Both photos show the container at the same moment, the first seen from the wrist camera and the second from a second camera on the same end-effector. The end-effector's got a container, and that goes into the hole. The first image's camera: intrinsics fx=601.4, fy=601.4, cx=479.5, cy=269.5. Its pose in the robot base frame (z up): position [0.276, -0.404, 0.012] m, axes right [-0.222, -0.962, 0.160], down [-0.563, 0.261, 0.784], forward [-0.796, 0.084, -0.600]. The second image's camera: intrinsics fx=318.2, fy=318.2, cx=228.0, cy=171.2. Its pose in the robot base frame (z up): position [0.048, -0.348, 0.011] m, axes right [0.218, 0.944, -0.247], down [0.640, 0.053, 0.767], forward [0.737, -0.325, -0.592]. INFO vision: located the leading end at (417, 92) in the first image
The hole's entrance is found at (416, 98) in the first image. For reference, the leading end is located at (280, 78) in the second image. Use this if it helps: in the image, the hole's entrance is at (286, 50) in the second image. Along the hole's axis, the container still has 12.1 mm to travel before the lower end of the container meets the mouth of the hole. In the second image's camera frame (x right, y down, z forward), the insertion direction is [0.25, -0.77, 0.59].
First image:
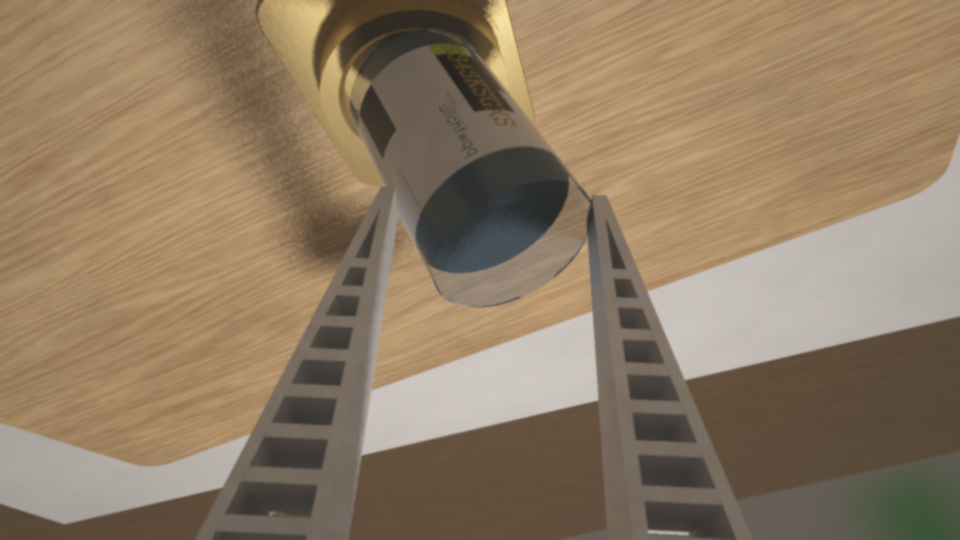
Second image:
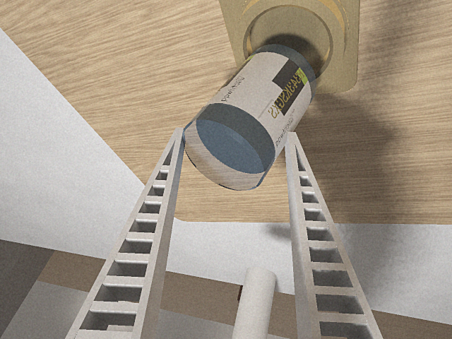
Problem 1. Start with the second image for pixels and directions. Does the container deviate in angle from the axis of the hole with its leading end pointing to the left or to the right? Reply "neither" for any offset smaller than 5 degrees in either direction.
Right
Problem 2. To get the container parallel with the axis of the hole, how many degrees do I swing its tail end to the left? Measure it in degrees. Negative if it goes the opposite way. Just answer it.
-15
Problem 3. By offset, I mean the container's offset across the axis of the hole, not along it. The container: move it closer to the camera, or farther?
Closer
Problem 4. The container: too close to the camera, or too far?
Too far
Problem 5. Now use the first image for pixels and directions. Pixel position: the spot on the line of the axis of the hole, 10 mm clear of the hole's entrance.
(419, 116)
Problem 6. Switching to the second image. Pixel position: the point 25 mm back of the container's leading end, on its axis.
(262, 102)
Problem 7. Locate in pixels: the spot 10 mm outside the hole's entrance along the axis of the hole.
(283, 60)
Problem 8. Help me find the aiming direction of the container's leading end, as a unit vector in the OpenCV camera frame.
[0.49, -0.69, 0.54]
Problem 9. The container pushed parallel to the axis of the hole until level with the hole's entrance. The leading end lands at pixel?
(283, 67)
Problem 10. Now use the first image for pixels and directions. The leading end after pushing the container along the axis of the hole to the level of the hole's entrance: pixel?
(413, 69)
